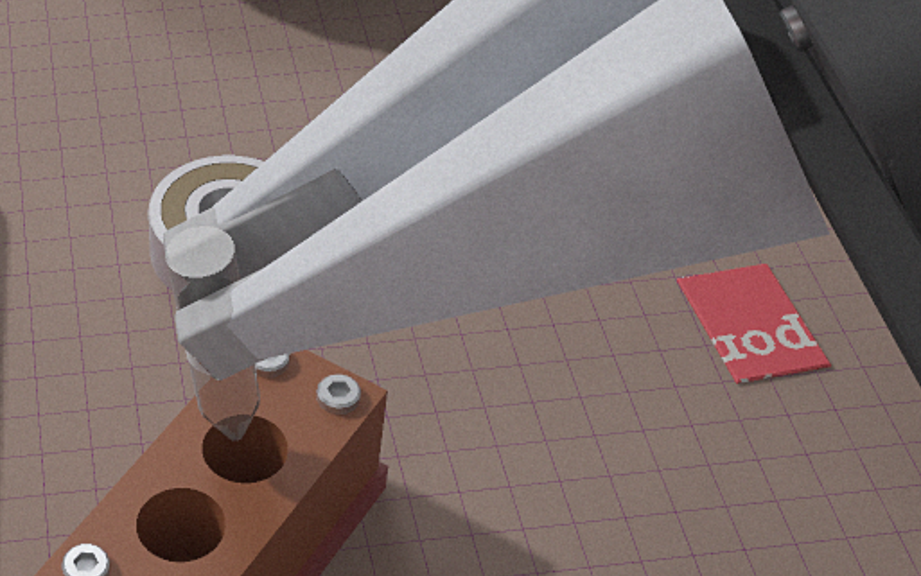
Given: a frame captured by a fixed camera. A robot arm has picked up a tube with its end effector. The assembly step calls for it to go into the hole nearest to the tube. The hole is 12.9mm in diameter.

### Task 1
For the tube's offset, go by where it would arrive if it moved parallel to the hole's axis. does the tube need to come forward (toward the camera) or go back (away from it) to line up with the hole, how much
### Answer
forward, 0.9 mm
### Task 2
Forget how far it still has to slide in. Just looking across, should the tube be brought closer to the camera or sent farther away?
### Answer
closer
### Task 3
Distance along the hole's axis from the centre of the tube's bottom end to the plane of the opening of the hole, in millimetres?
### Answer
2.1 mm
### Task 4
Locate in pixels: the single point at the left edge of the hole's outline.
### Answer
[201, 447]
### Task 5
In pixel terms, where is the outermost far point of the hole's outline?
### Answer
[245, 414]
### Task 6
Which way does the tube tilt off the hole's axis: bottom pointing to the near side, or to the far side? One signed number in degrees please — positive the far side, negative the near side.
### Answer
1
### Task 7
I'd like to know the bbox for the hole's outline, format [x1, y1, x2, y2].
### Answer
[201, 414, 288, 483]
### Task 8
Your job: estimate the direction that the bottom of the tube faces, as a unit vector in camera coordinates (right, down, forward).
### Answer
[0.14, 0.66, 0.73]
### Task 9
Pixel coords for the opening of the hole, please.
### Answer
[244, 448]
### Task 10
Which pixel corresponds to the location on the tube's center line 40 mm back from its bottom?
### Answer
[199, 251]
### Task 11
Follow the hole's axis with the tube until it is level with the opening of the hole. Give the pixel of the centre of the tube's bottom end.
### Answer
[235, 443]
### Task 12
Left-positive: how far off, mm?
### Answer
1.4 mm
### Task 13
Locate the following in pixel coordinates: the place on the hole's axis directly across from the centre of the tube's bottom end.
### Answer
[245, 439]
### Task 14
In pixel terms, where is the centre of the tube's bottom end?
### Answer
[235, 434]
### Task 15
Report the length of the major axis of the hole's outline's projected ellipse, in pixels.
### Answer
86 px
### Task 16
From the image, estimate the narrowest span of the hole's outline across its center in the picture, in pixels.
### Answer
68 px
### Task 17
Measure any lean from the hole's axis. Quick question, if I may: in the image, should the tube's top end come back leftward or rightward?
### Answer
It should come back 7° rightward.
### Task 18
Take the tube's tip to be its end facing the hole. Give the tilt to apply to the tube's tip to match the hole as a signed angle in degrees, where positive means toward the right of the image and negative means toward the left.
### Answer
-7°
